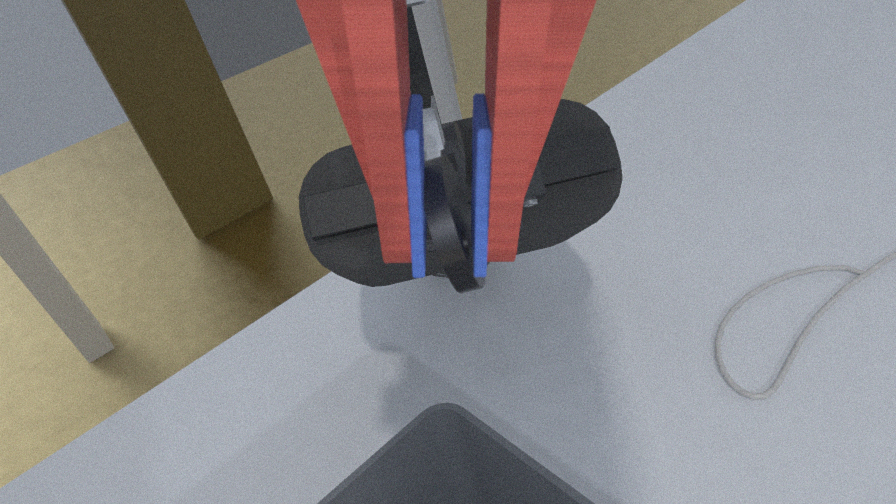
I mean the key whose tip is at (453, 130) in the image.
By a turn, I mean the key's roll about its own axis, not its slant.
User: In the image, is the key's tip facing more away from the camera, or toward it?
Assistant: Away
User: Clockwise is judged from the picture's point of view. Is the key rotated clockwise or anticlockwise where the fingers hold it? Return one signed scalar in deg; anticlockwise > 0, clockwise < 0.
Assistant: 19
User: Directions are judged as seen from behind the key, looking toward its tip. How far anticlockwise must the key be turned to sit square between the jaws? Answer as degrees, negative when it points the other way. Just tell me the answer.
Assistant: -19
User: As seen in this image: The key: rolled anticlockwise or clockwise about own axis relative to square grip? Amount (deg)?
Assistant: 19 degrees anticlockwise
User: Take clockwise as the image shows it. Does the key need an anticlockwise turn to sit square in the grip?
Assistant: No
